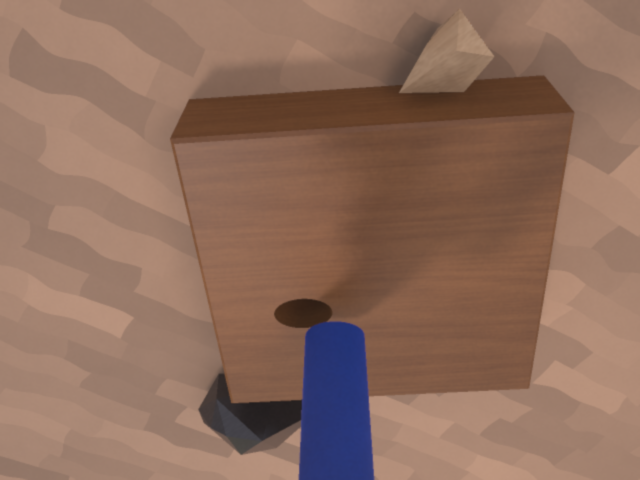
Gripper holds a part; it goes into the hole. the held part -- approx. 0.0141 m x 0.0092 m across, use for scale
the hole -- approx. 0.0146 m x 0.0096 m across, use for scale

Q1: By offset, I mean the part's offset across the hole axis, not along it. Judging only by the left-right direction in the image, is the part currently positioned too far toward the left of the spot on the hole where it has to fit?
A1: No
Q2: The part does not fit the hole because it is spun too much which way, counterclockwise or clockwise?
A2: clockwise
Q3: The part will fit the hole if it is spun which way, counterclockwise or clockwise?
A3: counterclockwise
